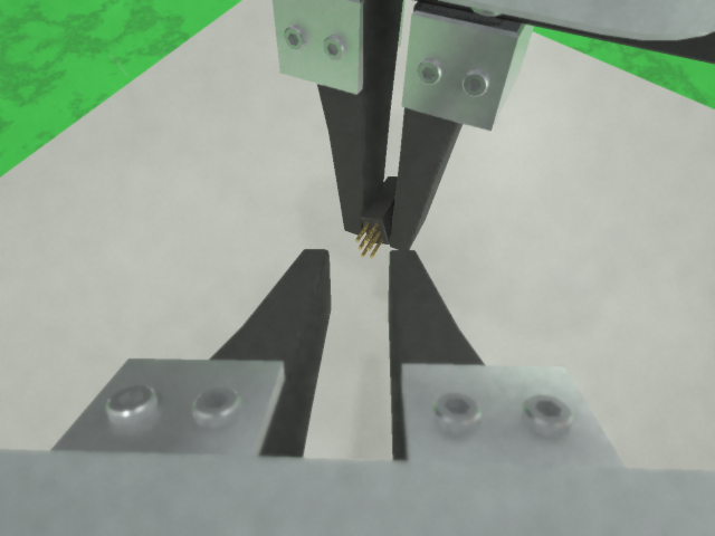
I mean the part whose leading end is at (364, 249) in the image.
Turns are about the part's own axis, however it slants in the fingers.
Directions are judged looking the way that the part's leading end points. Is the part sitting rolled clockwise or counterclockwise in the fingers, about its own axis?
Clockwise

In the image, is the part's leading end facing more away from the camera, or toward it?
Toward
